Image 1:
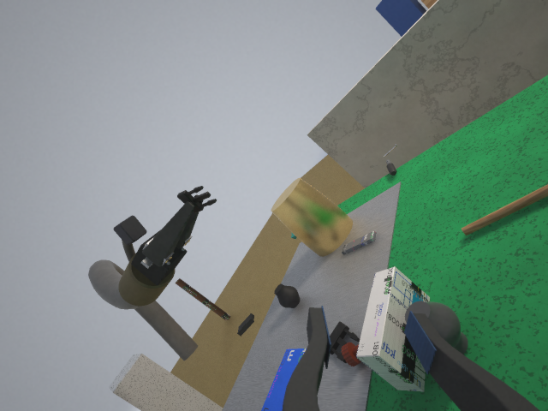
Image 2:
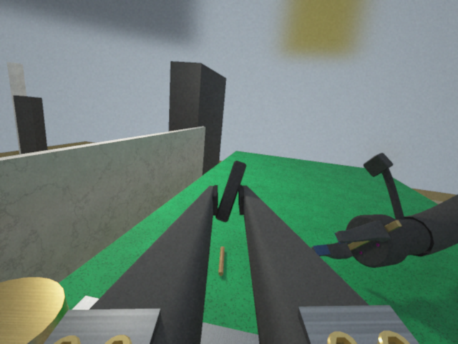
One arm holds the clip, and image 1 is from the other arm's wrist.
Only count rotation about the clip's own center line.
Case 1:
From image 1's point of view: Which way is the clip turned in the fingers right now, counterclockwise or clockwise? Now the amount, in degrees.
Counterclockwise, 20°

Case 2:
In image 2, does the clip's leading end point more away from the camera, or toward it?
Away

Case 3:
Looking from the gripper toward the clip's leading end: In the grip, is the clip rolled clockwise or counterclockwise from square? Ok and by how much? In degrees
Clockwise, 20°

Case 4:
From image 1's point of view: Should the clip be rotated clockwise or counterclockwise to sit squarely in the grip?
Clockwise
